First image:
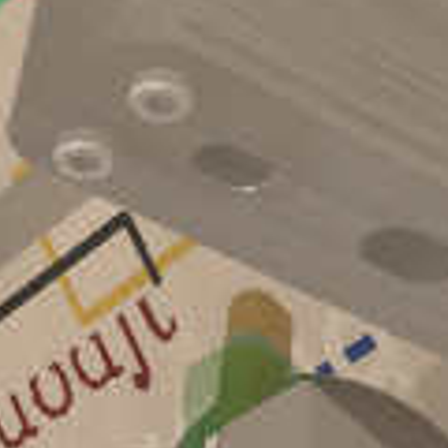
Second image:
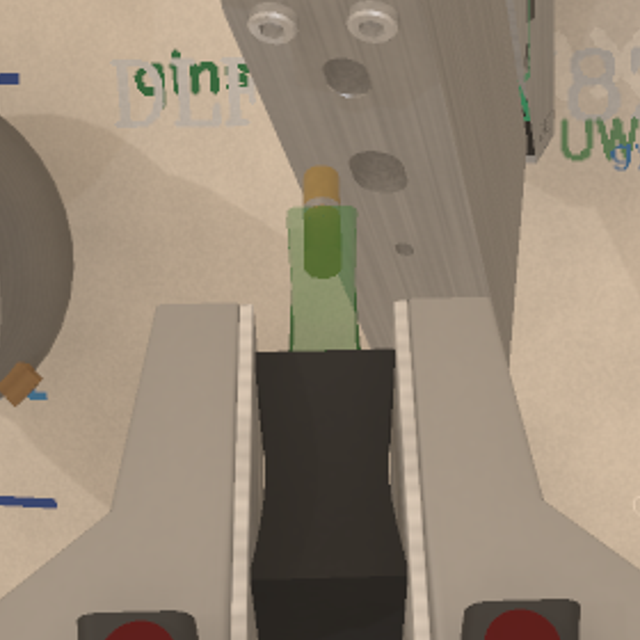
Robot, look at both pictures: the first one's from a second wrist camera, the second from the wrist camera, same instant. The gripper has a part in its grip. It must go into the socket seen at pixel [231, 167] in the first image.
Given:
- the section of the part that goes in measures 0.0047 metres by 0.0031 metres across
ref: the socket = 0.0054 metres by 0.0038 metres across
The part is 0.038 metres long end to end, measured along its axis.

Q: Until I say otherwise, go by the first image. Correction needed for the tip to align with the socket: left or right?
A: Left

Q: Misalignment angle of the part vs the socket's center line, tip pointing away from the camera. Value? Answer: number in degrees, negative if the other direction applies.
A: 13.2

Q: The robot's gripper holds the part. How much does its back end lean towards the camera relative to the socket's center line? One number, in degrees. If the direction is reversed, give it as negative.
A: 13.2

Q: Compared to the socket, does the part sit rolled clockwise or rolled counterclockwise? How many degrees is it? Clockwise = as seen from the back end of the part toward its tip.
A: Clockwise, 11.1°

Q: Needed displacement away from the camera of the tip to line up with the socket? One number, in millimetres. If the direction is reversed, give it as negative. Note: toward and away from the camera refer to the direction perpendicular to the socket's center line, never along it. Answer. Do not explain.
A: -4.7

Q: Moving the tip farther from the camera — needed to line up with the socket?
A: No
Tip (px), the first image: (261, 313)
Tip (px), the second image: (321, 182)
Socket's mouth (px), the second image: (346, 78)
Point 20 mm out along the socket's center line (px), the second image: (312, 287)
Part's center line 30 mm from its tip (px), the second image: (327, 503)
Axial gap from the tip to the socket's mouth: 7.3 mm
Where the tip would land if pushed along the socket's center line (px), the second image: (333, 112)
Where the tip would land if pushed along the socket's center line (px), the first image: (272, 213)
